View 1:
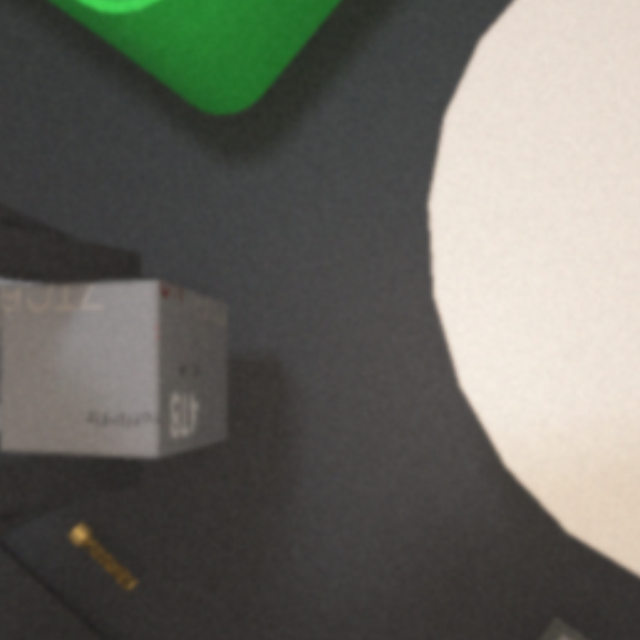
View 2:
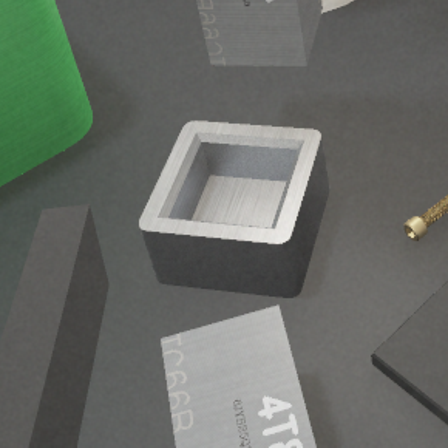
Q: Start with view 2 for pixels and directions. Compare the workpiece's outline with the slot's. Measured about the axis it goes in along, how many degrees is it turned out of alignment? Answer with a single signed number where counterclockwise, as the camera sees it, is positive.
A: +3.5 degrees
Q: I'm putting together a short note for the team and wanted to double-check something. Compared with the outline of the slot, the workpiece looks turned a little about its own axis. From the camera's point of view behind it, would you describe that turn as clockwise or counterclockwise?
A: Counterclockwise
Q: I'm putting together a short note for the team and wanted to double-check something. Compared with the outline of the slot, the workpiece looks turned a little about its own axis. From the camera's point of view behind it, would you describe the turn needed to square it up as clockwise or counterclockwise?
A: Clockwise
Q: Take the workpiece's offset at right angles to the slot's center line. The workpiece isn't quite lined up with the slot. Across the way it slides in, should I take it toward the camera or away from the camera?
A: toward
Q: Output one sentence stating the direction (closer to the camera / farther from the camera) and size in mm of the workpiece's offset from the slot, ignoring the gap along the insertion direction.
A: The workpiece is 34.8 mm farther from the camera.
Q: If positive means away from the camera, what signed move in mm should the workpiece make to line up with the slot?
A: -34.8 mm
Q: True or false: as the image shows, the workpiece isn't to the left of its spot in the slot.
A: True
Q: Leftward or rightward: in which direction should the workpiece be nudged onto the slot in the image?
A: Leftward
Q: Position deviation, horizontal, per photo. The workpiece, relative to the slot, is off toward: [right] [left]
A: Right
